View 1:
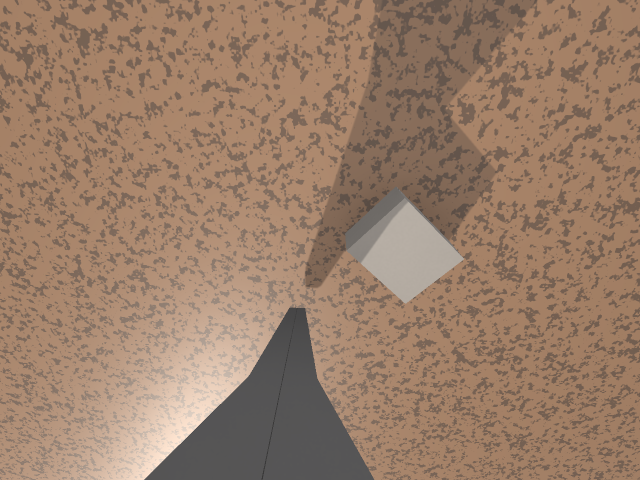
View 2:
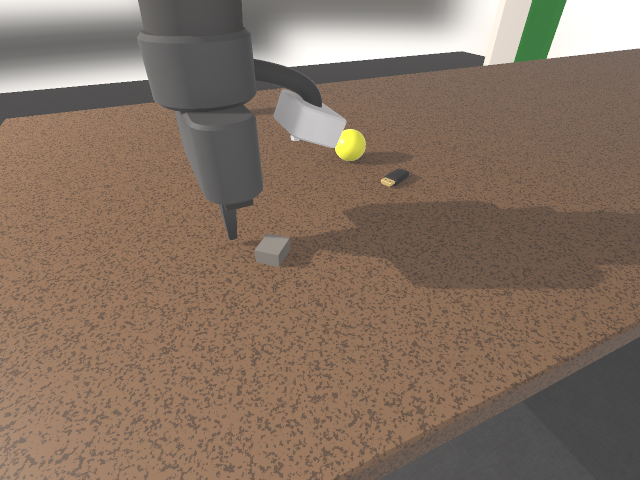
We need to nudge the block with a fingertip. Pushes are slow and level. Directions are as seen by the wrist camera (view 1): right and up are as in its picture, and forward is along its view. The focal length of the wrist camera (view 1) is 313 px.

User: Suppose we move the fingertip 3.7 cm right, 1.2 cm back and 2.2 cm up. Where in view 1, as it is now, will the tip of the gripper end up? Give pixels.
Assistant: (416, 249)

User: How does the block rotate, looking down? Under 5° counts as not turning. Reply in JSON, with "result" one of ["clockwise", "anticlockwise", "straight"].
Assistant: {"result": "anticlockwise"}
